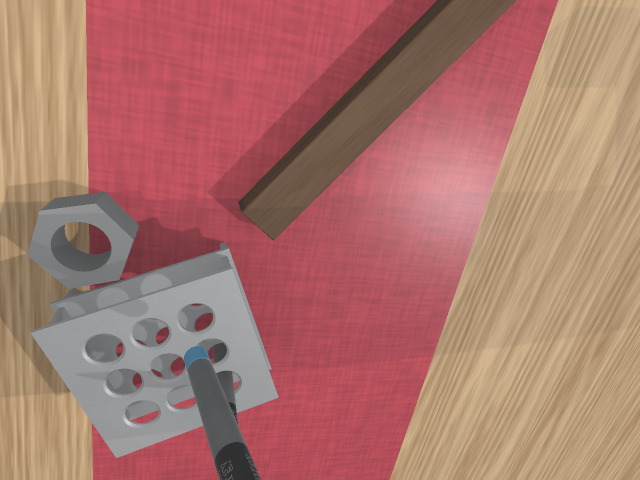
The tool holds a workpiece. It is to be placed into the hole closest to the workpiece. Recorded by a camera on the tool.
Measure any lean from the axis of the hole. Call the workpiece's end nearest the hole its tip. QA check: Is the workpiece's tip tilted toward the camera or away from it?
The tip is tilted 10.3° away from the camera.
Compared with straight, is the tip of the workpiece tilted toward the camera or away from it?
The tip is tilted 10.3° away from the camera.
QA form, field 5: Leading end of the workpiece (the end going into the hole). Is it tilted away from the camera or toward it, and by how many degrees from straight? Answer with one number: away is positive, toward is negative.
10.3°
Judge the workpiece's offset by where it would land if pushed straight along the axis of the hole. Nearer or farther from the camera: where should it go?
farther
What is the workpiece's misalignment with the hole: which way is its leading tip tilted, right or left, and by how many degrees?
Left, 9.3 degrees
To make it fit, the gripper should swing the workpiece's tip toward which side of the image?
Right
